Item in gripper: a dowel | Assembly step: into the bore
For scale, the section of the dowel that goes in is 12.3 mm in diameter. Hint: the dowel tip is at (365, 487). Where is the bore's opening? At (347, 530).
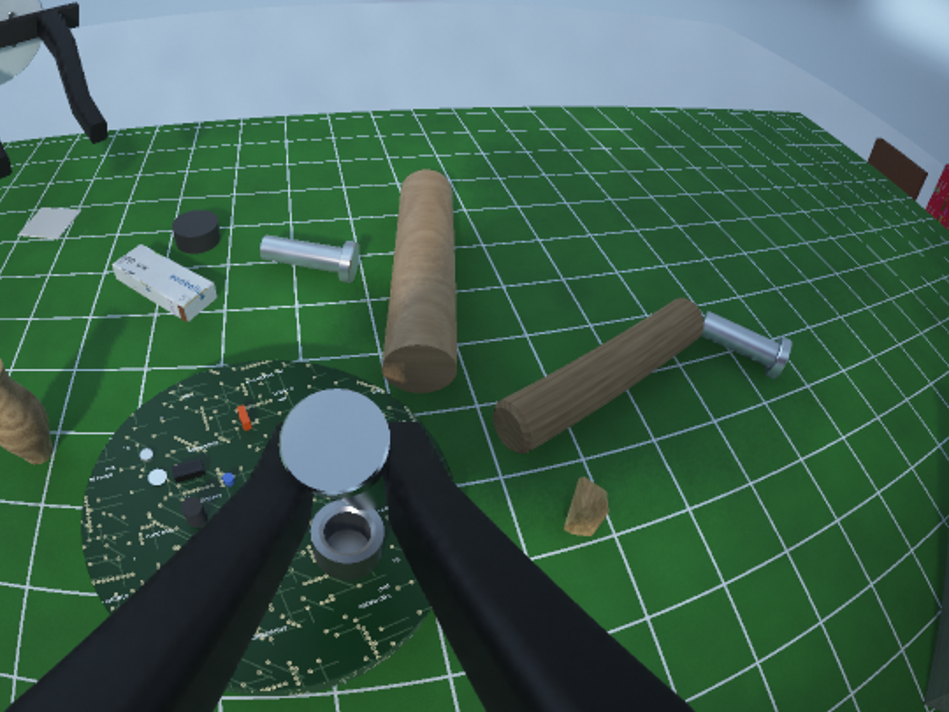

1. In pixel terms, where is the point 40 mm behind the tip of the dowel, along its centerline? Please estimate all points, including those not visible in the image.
(339, 448)
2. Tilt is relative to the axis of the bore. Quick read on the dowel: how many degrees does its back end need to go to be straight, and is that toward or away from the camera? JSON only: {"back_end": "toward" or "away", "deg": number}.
{"back_end": "away", "deg": 17}
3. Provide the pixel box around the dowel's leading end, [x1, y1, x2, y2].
[340, 464, 389, 510]
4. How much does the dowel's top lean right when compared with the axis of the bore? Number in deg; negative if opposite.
-8
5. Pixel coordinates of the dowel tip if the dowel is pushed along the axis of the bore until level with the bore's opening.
(363, 518)
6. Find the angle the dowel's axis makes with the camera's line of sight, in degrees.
13°
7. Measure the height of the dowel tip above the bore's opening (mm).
19.5 mm
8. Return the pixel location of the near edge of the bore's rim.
(346, 551)
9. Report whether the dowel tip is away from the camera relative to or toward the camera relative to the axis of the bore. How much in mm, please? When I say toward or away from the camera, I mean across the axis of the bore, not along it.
Away, 3.9 mm
